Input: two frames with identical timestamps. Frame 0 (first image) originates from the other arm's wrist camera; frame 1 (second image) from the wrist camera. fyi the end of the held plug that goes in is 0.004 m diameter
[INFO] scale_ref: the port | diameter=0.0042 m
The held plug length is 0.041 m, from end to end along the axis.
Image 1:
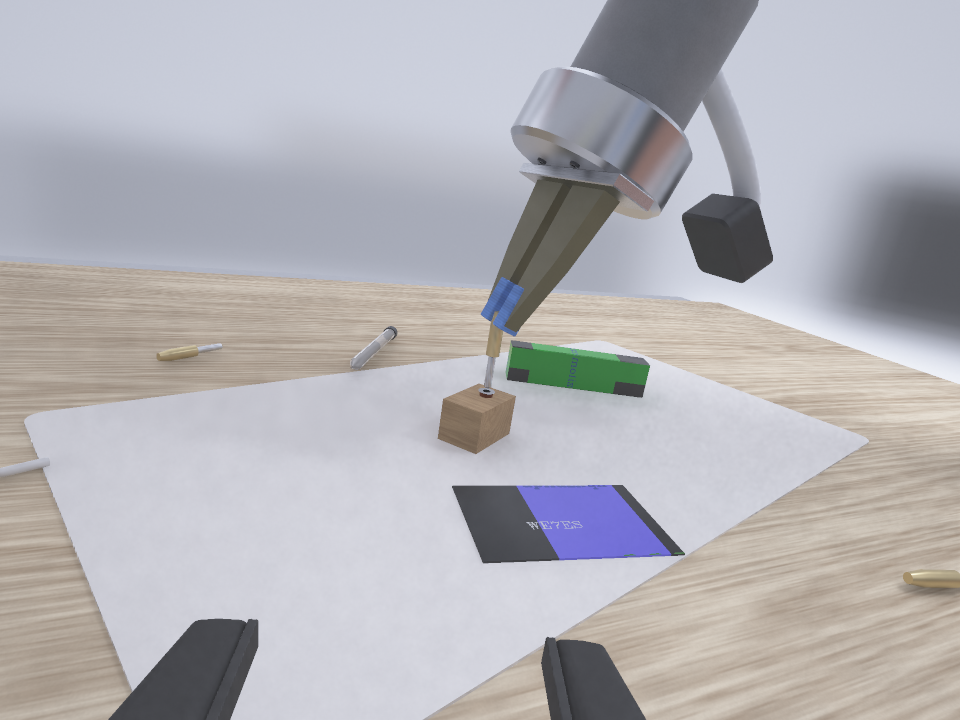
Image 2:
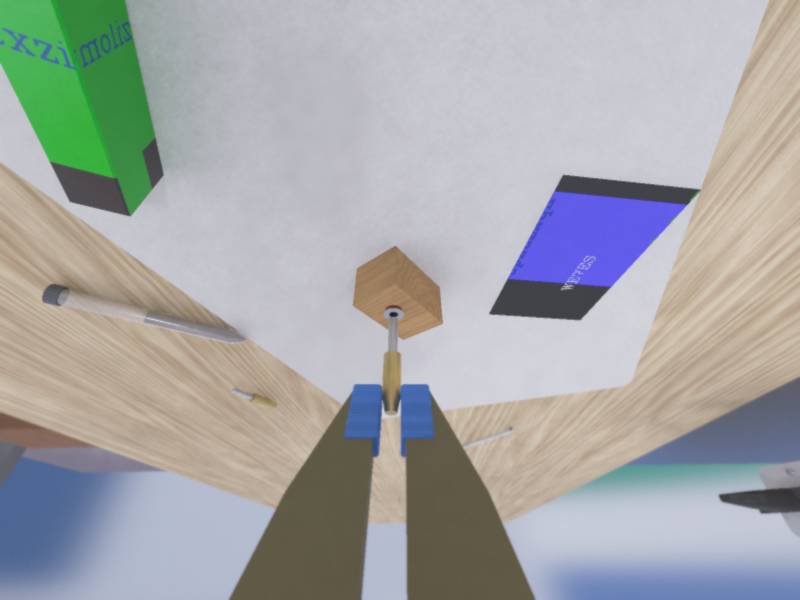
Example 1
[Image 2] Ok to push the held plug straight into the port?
Yes. It's lined up and straight, so push it straight in.
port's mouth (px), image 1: (486, 391)
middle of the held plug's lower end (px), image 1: (487, 387)
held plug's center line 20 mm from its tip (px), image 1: (493, 351)
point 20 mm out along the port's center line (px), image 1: (492, 355)
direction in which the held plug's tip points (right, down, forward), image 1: [-0.14, 0.94, 0.29]
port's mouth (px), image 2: (393, 314)
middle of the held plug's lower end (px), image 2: (393, 318)
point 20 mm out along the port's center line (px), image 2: (392, 355)
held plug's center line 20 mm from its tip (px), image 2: (392, 359)
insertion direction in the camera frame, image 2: [0.00, -0.79, 0.62]
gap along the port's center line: 2.2 mm
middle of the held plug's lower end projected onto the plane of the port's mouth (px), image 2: (393, 314)
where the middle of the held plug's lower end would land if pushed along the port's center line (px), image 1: (486, 391)
